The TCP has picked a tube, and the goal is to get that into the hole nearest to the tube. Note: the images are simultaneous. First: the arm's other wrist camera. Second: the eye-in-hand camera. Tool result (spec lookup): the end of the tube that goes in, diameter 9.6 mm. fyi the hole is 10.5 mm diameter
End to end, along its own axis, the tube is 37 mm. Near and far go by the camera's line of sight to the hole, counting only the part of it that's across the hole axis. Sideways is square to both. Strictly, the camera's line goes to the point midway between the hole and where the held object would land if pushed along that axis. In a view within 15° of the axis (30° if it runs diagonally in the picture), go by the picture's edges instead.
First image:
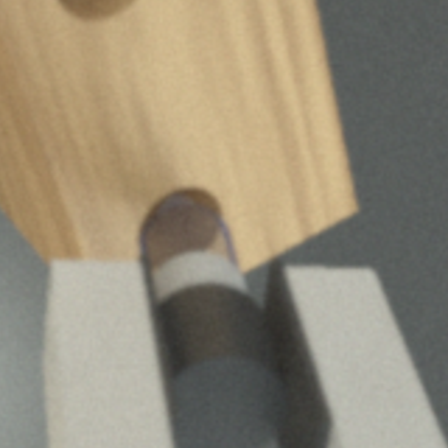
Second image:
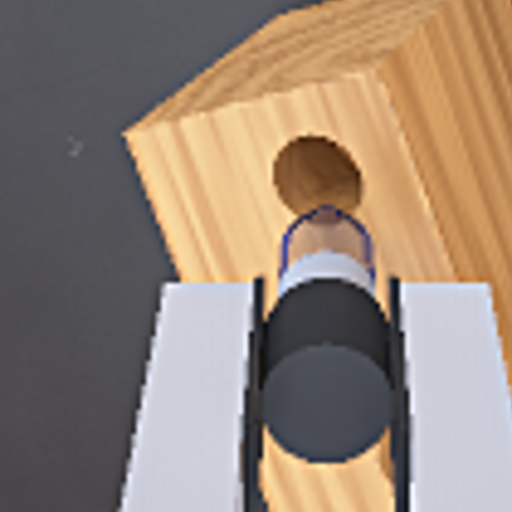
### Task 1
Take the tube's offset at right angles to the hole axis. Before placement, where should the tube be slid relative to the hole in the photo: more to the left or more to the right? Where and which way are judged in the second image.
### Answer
It should be slid more to the left.

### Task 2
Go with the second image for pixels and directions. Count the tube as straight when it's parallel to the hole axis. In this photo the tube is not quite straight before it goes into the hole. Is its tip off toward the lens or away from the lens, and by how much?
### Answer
Away from the lens, 14°

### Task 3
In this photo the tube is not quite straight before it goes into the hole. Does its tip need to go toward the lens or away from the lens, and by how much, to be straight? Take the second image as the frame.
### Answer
Toward the lens, 14°

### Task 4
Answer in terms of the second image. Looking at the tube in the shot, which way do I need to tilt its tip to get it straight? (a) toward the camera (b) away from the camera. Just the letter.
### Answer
a

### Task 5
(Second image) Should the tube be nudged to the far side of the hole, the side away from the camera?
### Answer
No

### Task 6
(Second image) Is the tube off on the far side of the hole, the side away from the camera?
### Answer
Yes

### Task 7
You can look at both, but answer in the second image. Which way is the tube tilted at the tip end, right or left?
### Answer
Left
